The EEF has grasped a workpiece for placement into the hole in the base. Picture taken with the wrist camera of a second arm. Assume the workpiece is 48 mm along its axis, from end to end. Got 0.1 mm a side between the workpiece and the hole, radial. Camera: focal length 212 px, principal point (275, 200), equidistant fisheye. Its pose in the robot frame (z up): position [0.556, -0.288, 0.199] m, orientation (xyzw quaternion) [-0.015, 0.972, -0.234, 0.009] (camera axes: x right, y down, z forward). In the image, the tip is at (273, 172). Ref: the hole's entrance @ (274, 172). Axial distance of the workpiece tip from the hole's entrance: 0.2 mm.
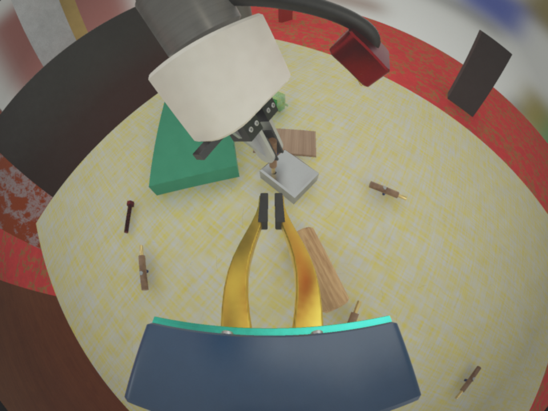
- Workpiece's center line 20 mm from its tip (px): (272, 160)

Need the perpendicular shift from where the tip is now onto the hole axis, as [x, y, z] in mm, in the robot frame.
[-0.9, 0.5, 0.0]

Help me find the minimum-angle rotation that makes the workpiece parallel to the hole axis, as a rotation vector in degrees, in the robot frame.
[0, 0, 0]

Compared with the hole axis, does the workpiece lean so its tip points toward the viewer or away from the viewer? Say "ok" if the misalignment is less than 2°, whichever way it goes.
ok

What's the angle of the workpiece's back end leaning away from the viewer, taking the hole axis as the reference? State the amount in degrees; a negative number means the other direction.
0
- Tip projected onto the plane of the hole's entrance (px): (273, 172)
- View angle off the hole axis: 35°

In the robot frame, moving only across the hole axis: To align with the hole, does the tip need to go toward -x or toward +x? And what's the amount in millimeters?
-x, 0.9 mm
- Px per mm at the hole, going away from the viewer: 0.8
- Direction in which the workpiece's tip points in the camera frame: [0.01, 0.46, 0.89]
